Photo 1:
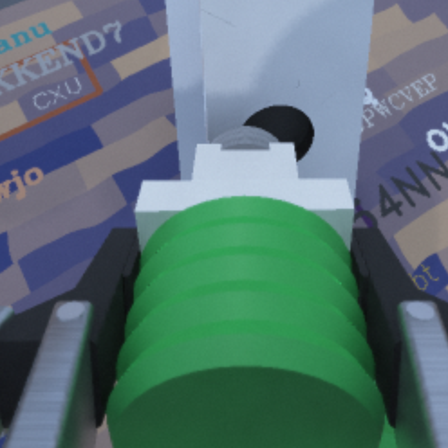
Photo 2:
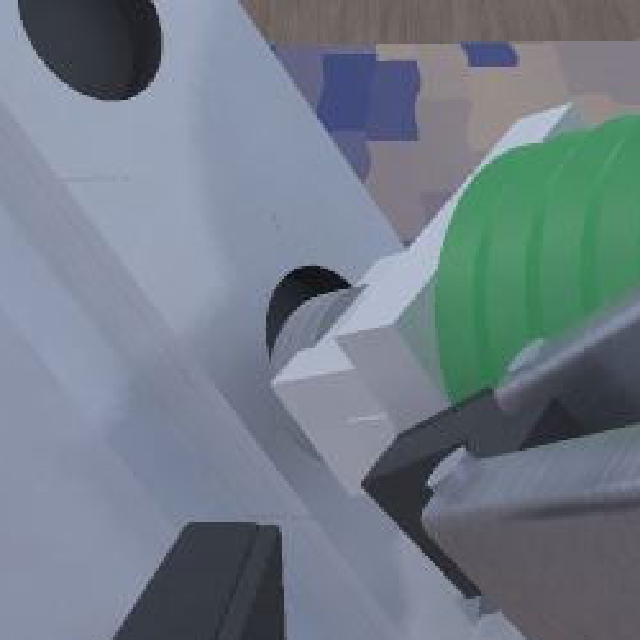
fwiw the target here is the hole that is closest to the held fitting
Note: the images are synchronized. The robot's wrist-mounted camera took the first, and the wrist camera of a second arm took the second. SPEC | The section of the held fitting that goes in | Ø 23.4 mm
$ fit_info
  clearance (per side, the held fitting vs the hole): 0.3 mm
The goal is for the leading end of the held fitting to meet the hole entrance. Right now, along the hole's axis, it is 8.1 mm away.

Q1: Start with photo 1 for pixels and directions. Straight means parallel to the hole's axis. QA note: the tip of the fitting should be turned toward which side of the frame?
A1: Left

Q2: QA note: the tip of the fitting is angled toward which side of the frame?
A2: Right

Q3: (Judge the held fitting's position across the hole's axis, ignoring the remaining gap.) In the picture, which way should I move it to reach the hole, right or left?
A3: right

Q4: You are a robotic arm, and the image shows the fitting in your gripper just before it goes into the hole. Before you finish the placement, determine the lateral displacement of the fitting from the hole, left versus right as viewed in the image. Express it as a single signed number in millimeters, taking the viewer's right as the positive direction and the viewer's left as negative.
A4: -11 mm
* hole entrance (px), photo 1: (276,138)
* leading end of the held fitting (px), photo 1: (245,157)
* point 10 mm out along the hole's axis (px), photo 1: (283,157)
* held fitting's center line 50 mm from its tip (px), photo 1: (245,301)
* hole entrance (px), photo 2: (325,344)
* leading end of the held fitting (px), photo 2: (333,379)
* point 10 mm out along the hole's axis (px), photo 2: (376,327)
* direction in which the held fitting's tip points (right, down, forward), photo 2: [-0.76, 0.25, 0.60]
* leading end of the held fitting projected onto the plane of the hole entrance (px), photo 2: (291,392)
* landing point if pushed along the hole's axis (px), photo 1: (241,142)

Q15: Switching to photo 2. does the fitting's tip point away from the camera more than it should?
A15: yes

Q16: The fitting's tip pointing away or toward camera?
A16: away
